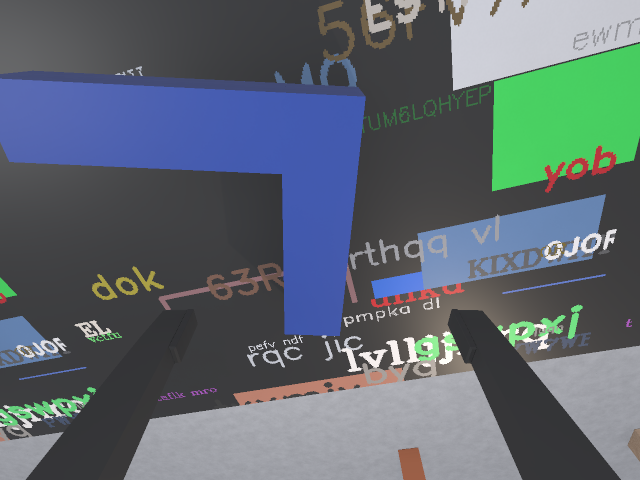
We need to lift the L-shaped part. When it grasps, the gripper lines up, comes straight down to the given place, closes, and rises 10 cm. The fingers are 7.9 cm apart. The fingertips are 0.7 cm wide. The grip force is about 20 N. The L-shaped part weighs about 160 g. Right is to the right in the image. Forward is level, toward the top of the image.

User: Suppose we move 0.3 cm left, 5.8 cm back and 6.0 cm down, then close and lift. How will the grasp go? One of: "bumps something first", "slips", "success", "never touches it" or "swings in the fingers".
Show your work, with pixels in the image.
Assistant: Open fingertips: [246, 315] and [386, 315]
Their height above the table: 1.4 cm
Way in: clear.
The fingers overlap it by 1.4 cm from their tips.
Width at the pads: 2.8 cm
Once gripped, the pads press on it head-on.
Weight: about 160 g
Center of mass: [247, 180], 8.5 cm horizontally from the middle of where it's gripped
The pads can hold that.
Answer: success

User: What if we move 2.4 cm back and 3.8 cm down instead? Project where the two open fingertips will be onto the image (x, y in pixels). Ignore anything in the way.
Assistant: [234, 294] and [409, 294]
